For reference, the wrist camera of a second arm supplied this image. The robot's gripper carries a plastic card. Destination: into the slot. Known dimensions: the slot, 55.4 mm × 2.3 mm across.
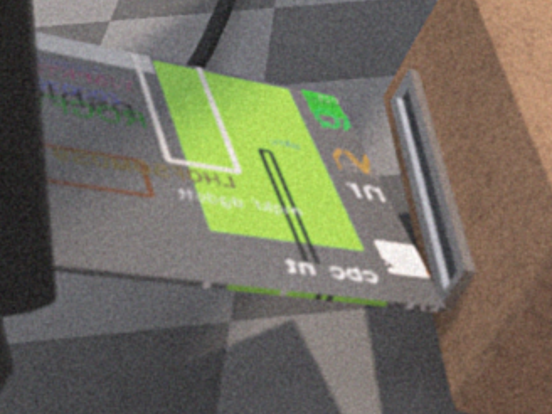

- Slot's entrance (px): (422, 174)
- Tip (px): (385, 194)
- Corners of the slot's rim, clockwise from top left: (404, 86), (453, 271), (445, 283), (398, 96)
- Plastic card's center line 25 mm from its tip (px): (234, 169)
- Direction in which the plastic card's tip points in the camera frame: [0.80, 0.13, 0.59]
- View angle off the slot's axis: 69°
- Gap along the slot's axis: 6.1 mm
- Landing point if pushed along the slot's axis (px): (419, 207)
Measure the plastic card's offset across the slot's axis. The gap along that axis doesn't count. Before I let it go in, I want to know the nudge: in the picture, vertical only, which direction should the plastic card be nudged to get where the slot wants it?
Up
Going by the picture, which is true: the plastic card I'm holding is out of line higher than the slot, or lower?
lower
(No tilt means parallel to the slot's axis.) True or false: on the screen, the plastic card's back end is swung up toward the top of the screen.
False
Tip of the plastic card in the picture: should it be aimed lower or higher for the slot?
lower
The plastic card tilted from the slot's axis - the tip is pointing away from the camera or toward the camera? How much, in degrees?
10° away
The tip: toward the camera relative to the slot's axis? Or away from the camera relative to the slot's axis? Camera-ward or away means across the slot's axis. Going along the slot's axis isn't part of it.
Toward
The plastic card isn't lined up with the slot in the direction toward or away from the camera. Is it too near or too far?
Too near
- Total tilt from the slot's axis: 13°
